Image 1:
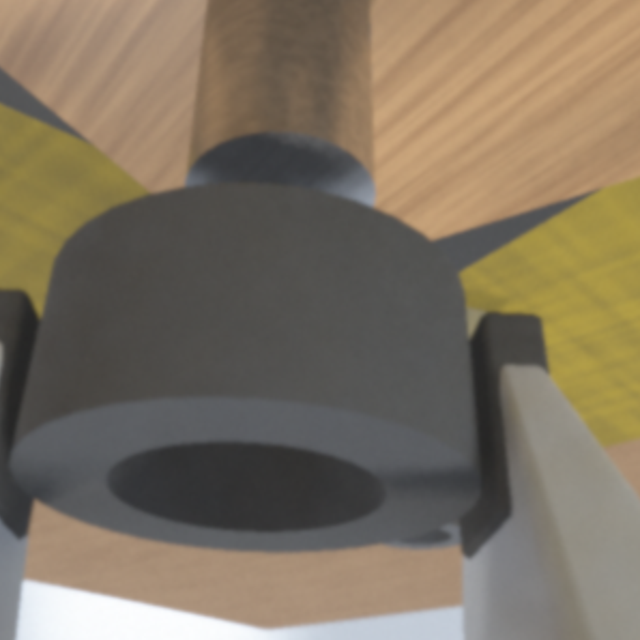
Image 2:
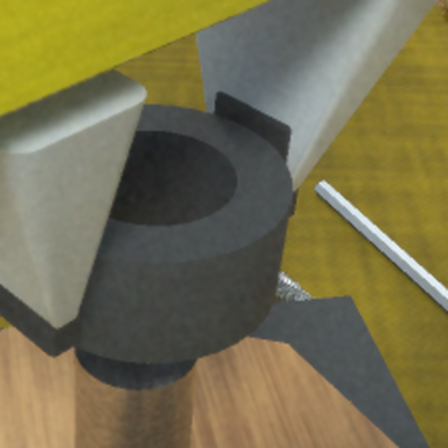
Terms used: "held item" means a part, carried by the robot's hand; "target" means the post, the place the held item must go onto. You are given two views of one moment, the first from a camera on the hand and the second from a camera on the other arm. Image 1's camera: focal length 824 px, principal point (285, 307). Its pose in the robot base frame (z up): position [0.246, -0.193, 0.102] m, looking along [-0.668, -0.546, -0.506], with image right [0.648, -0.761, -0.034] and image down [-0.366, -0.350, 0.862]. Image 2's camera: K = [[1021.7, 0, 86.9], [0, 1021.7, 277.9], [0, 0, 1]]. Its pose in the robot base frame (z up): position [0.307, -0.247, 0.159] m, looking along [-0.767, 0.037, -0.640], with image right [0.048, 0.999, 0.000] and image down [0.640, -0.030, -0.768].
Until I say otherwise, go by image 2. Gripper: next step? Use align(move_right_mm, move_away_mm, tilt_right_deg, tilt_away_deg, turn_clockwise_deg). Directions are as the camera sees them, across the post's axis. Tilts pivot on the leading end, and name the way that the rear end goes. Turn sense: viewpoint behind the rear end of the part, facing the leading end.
align(-1.1, -1.1, 0, 0, 0)
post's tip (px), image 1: (279, 197)
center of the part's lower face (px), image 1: (258, 310)
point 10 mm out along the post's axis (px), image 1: (275, 281)
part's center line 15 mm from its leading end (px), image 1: (248, 466)
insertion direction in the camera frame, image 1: [0.03, -0.86, 0.51]
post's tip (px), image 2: (136, 345)
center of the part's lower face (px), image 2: (146, 274)
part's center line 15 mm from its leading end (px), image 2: (151, 189)
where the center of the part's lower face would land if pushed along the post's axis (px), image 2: (143, 340)
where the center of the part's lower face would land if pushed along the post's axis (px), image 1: (264, 196)
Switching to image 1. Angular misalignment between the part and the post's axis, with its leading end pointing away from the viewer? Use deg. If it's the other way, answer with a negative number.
0.4
